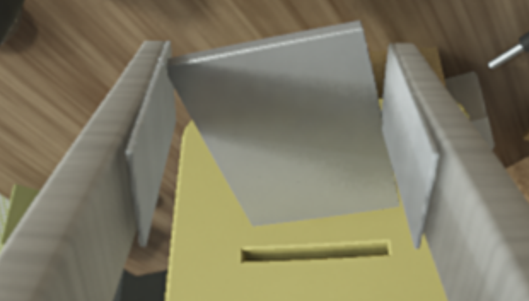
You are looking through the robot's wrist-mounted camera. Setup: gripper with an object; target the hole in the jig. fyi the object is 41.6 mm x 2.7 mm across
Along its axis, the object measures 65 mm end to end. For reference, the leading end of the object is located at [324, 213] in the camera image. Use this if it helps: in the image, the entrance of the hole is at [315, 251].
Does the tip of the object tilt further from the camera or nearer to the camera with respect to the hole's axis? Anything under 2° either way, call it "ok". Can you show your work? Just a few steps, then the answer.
If it were straight, the object would be seen about 28° from end-on
It's seen about 34° from end-on
Its rear end leans 34 - 28 = 6° further from the camera, so its tip points nearer to the camera
Answer: Nearer
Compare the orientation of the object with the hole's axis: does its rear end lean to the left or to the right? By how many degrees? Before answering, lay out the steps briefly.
Tip at [324, 213]
50 mm back along its center line: [278, 92]
If it were straight, that would be at [314, 101]
The difference has a component of 35.4 px to the left
At about 4.69 px/mm, that's 35.4 / 4.69 = 7.5 mm
Its rear end leans asin(7.5 / 50) = 9° that way, so its tip points to the right
Answer: 9° left
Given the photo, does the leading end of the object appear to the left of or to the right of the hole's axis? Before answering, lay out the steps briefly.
Tip at [324, 213], hole at [315, 251]
Gap along the axis ≈ 14.0 mm
Pushed straight in, it lands at [326, 235]
Its miss has a component of 12.9 px to the right
Scale that way ≈ 3.4 px/mm
Offset = 12.9 / 3.4 = 3.8 mm
Answer: Right
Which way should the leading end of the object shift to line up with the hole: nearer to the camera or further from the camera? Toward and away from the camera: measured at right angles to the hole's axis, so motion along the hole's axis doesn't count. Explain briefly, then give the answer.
Tip at [324, 213], hole at [315, 251]
Gap along the axis ≈ 14.0 mm
Pushed straight in, it lands at [326, 235]
Its miss has a component of 14.9 px further from the camera
Scale that way ≈ 3.05 px/mm
Offset = 14.9 / 3.05 = 4.9 mm
Answer: Nearer
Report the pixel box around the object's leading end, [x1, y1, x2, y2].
[252, 198, 399, 226]
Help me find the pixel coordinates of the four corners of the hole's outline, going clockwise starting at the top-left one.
[243, 248], [388, 241], [389, 253], [242, 261]
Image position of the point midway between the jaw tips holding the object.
[279, 83]
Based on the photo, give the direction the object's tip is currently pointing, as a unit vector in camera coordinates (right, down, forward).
[0.28, 0.66, 0.70]
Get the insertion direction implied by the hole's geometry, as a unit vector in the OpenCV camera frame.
[0.13, 0.62, 0.77]
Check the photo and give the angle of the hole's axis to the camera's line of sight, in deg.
25
